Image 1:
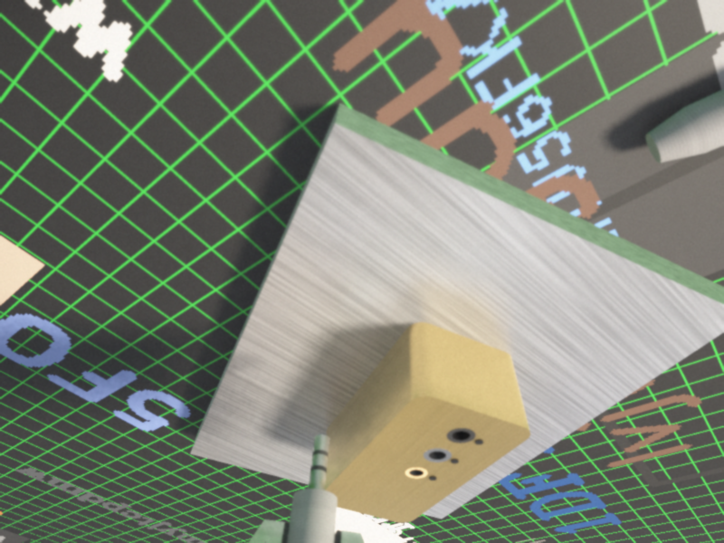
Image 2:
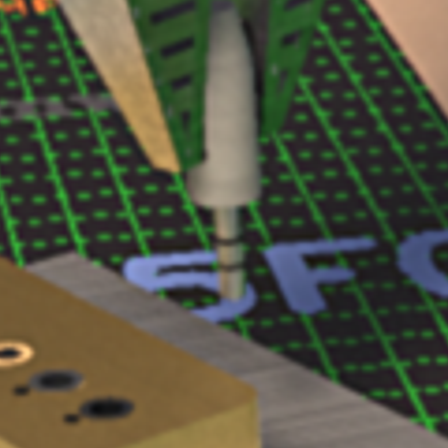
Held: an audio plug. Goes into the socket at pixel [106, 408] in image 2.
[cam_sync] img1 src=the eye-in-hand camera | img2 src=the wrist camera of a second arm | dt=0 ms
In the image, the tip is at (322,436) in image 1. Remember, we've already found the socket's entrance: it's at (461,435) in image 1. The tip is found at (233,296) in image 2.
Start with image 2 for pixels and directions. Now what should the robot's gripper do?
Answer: Move the audio plug 16.5 mm left and 27.7 mm to the near side. Then guide it straight in.
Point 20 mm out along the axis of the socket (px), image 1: (472,528)
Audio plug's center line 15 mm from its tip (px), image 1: (314,503)
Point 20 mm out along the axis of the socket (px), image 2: (92,251)
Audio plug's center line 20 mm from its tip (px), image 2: (221,147)
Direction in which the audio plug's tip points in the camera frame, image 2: [-0.01, 0.84, 0.55]
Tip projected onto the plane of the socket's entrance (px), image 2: (234,310)
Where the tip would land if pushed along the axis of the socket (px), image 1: (323,428)
